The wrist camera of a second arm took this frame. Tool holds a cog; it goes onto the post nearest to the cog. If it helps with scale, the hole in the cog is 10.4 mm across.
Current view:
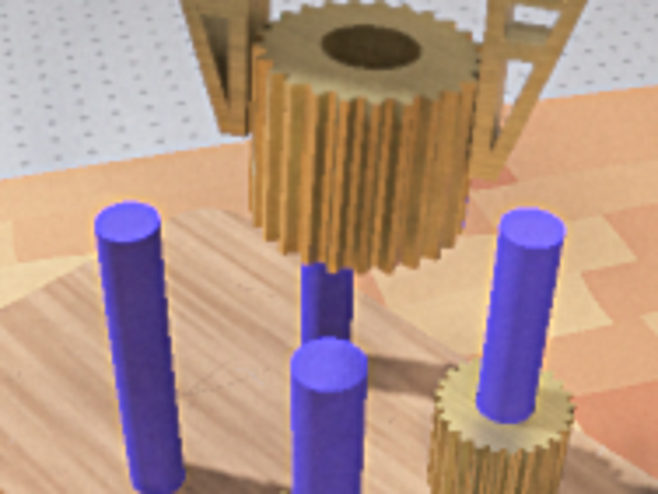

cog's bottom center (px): (357, 209)
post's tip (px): (329, 364)
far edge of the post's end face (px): (330, 338)
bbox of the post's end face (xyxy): [290, 338, 367, 391]
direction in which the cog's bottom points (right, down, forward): [-0.09, 0.80, 0.59]

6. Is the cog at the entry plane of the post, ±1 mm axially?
no
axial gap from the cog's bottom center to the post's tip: 27.6 mm
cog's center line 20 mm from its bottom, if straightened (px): (363, 49)

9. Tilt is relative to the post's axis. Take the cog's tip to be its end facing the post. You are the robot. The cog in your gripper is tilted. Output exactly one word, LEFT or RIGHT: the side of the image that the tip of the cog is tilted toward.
LEFT

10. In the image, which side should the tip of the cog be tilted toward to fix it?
Right

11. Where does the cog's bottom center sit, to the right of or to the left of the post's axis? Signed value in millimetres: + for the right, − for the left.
2.8

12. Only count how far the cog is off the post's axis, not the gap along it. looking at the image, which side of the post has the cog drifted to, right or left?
right

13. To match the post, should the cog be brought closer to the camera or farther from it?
Farther

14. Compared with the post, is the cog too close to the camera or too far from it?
Too close
